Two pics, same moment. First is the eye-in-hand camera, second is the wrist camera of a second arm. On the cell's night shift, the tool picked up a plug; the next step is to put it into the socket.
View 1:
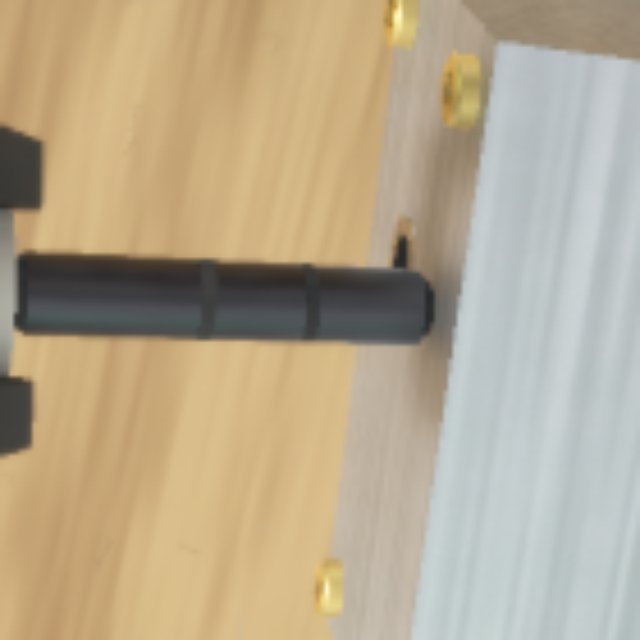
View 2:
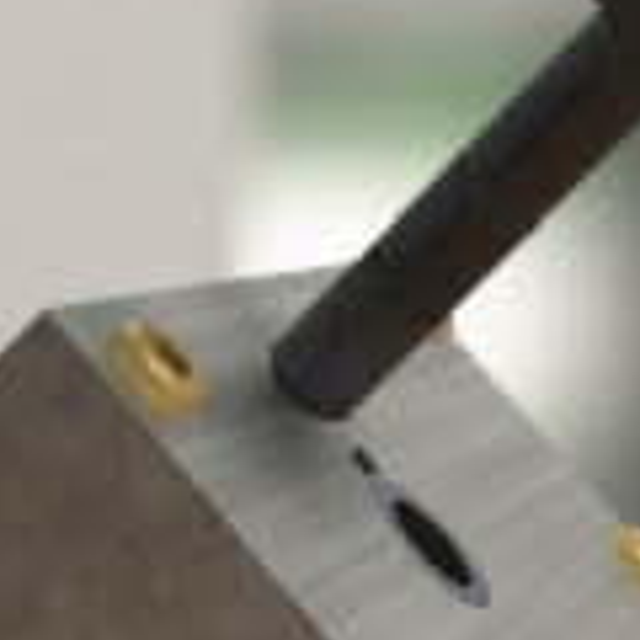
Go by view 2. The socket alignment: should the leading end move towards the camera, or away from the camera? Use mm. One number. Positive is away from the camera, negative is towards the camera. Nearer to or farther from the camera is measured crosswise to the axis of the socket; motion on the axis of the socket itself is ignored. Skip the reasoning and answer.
0
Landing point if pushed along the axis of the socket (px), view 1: (430, 308)
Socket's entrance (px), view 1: (401, 272)
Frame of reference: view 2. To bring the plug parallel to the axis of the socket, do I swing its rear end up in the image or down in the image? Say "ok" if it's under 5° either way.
ok
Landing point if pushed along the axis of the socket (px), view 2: (295, 395)
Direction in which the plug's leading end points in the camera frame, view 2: [-0.68, 0.70, 0.21]
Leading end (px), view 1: (427, 308)
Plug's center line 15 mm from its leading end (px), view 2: (472, 216)
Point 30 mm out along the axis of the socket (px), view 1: (9, 245)
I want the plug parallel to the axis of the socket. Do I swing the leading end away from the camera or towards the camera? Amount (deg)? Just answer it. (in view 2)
1° away
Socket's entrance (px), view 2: (431, 543)
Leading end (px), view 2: (298, 393)
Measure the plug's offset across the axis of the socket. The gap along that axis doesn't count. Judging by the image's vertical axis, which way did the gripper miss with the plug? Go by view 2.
Up
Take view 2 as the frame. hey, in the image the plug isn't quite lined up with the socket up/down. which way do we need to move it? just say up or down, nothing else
down
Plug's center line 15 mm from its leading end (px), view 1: (230, 300)
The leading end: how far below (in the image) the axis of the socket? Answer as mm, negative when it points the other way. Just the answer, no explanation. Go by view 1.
3
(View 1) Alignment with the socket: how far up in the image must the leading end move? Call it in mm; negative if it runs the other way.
3
